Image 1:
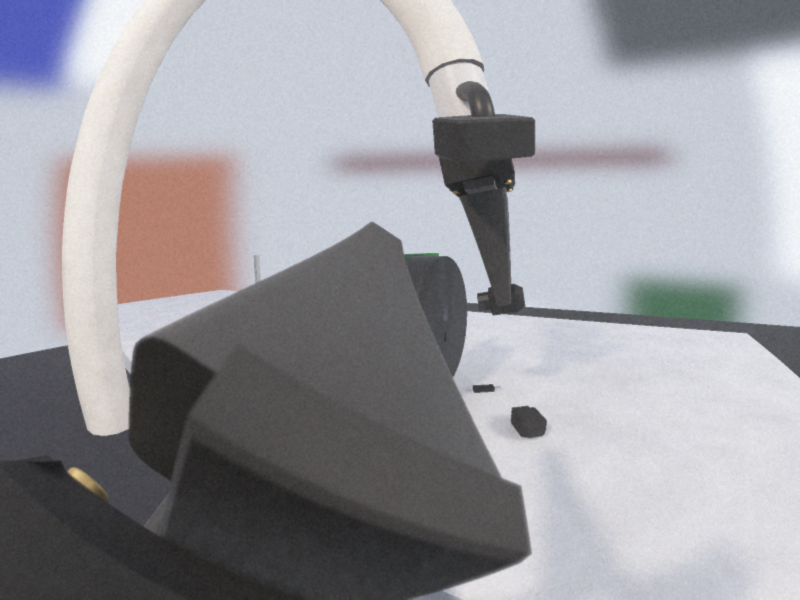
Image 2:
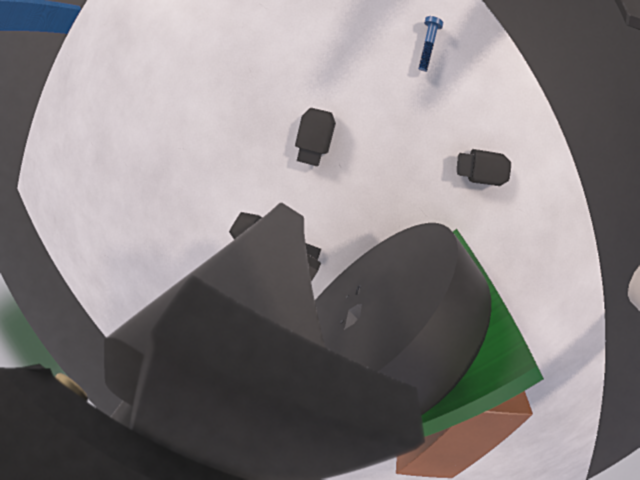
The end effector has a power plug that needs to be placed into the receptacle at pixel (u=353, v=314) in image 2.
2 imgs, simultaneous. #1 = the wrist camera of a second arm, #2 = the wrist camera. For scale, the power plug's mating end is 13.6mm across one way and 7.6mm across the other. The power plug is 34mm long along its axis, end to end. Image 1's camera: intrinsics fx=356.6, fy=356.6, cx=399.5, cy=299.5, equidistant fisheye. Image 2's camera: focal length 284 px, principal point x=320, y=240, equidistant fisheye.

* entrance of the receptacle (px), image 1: x=445, y=311
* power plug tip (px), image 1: x=478, y=303
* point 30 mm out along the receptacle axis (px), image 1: x=481, y=314
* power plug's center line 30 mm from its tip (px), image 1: x=518, y=297
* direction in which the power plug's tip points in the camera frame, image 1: [-0.93, 0.15, 0.34]
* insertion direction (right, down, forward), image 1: [-0.87, -0.04, 0.49]
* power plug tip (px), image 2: x=313, y=269
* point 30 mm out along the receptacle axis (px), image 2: x=306, y=267
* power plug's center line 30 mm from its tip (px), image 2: x=245, y=227
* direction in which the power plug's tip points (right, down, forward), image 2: [0.82, 0.52, 0.21]
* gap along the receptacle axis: 29.8 mm
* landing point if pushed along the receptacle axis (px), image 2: x=364, y=320
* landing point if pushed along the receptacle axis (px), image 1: x=441, y=301

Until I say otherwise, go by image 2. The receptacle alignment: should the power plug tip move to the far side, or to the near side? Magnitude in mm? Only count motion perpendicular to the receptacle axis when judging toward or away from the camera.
far side, 11.3 mm

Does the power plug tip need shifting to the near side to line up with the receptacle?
no

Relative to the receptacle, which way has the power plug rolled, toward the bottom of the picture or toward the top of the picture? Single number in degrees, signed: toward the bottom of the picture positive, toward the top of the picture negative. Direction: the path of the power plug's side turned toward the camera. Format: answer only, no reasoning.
-29.2

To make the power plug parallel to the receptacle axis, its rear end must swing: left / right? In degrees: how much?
right, 14.2 degrees

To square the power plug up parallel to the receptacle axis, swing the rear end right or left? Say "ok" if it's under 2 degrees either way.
right

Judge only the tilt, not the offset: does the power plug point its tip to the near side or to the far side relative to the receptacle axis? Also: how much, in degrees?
far side, 3.2 degrees

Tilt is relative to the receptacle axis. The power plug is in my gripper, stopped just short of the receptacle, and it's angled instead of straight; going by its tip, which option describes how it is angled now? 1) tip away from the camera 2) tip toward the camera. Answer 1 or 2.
1
